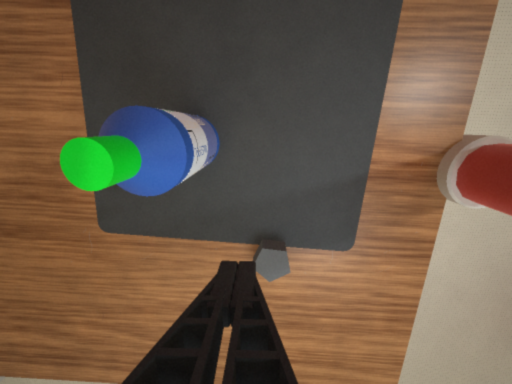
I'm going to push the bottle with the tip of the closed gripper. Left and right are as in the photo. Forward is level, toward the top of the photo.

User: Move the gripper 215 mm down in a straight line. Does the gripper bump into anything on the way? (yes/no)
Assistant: no
